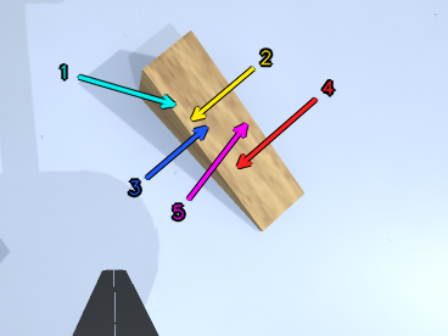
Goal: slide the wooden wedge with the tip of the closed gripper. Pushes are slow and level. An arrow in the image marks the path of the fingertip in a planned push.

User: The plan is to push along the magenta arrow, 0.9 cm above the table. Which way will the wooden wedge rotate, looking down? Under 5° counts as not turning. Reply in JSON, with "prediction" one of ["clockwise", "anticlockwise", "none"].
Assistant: {"prediction": "anticlockwise"}
